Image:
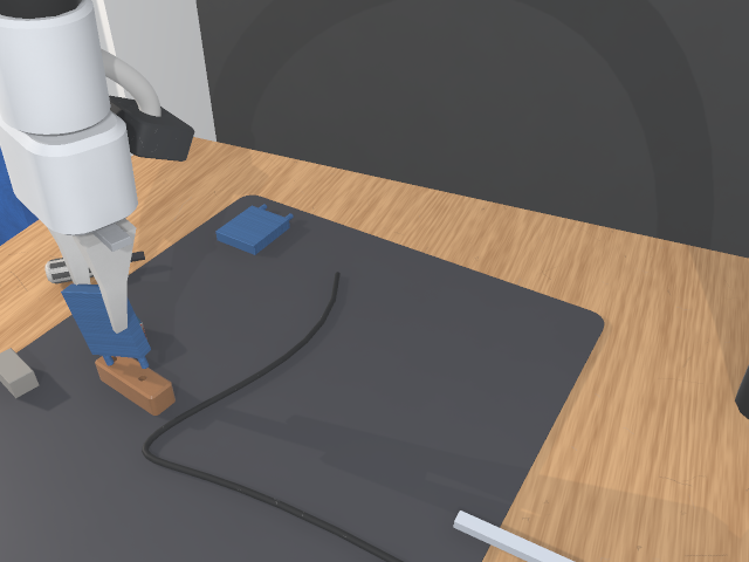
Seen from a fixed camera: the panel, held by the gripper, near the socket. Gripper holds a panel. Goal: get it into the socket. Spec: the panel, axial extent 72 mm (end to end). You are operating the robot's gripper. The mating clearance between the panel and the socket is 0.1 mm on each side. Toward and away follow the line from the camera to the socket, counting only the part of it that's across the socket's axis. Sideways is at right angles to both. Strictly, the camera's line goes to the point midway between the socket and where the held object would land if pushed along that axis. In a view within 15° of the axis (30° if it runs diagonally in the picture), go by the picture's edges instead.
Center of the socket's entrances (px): (127, 368)
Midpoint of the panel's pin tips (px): (128, 365)
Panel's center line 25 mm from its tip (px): (115, 339)
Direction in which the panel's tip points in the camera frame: [0.20, 0.84, 0.50]
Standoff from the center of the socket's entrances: 5.0 mm
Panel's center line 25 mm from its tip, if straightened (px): (121, 342)

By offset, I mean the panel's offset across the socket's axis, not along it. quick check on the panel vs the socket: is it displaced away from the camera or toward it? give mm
toward the camera, 2.6 mm

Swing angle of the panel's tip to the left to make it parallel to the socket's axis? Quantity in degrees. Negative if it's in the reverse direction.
+7.5

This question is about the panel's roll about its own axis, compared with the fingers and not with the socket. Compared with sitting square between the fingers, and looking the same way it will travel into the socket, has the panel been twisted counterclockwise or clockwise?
counterclockwise

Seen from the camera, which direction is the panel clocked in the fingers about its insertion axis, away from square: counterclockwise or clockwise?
counterclockwise

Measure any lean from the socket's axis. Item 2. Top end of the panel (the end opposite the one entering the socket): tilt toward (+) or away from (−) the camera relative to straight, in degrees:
-12.3°

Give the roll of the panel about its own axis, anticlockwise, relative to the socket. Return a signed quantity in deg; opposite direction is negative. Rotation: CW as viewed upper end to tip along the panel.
+15.3

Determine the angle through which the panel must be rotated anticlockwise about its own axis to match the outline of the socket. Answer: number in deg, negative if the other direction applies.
-15.3
